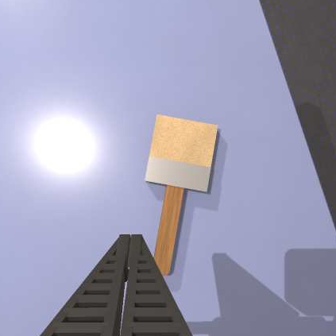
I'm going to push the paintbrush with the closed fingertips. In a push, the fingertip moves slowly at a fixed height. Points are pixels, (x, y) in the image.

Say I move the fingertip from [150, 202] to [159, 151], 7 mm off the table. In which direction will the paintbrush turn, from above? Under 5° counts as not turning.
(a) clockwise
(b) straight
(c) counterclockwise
a
